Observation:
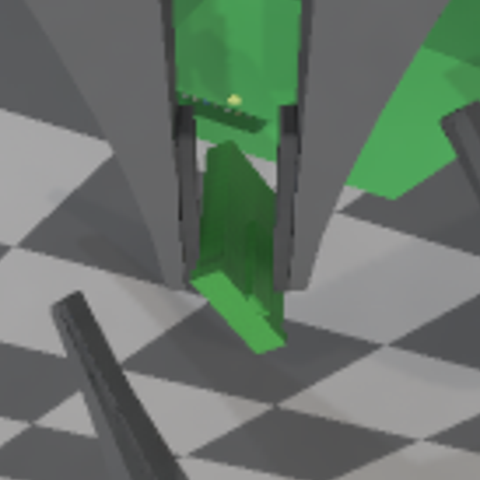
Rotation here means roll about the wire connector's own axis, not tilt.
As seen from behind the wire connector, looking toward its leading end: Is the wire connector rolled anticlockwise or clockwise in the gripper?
anticlockwise

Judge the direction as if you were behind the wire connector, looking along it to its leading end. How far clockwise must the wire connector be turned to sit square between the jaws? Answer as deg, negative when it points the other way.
30.7
